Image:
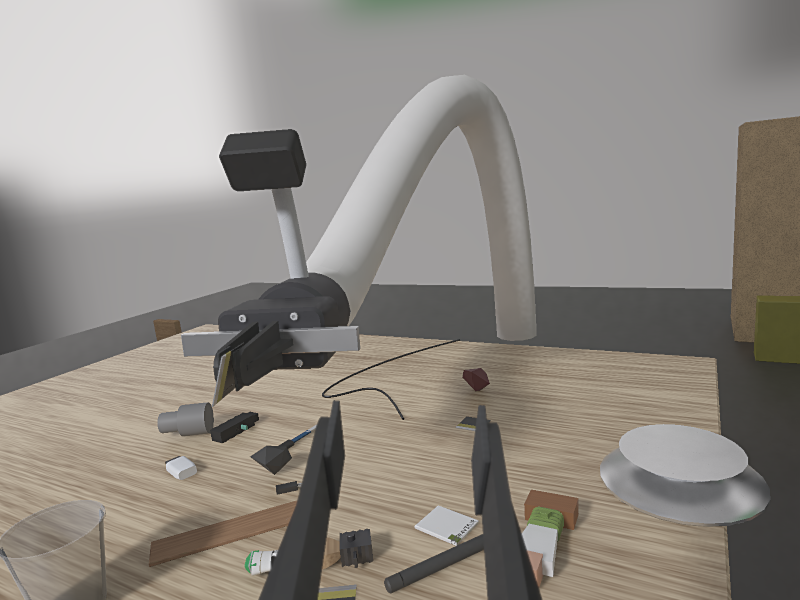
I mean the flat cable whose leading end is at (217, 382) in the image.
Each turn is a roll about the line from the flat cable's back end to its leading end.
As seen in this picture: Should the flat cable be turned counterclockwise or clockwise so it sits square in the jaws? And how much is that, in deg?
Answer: counterclockwise, 18 degrees
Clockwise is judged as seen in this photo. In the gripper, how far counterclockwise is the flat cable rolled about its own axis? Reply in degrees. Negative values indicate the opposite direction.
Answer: -18
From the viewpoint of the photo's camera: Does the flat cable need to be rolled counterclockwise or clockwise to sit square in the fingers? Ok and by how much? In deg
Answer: counterclockwise, 18 degrees
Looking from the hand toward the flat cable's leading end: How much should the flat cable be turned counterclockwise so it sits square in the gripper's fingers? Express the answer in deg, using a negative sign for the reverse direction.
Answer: -18
